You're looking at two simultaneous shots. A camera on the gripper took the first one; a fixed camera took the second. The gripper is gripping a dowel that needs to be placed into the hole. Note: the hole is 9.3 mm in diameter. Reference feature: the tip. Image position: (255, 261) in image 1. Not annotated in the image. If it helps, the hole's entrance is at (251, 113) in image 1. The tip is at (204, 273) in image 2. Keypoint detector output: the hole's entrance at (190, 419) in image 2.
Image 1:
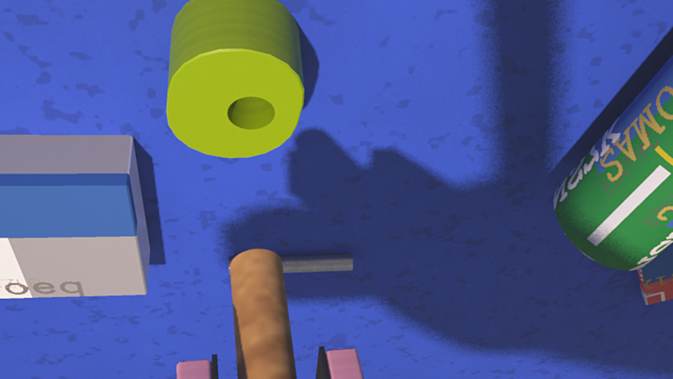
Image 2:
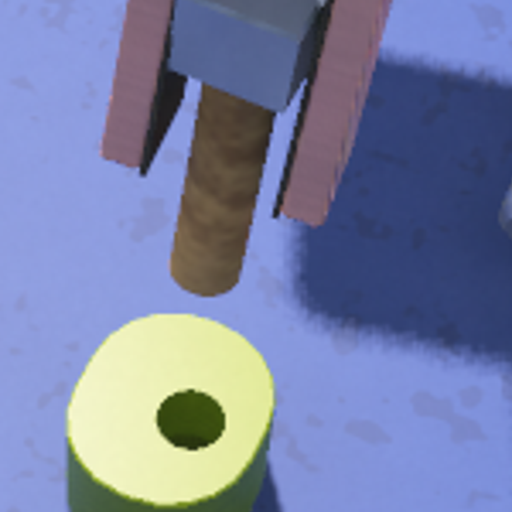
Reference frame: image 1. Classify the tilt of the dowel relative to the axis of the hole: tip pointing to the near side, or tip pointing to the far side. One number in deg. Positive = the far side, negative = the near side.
+5

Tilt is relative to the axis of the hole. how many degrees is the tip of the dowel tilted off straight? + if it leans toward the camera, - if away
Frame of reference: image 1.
-5°

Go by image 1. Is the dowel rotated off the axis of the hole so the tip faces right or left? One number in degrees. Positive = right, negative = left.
-3

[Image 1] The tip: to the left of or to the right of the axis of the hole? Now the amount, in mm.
0 mm
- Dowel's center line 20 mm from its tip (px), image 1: (266, 366)
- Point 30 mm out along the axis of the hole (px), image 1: (255, 241)
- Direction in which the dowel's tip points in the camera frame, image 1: [-0.15, -0.73, 0.67]
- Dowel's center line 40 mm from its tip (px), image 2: (251, 37)
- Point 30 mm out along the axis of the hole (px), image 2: (202, 290)
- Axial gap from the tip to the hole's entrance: 34 mm
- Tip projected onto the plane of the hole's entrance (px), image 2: (190, 420)
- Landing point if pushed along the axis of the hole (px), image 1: (251, 114)
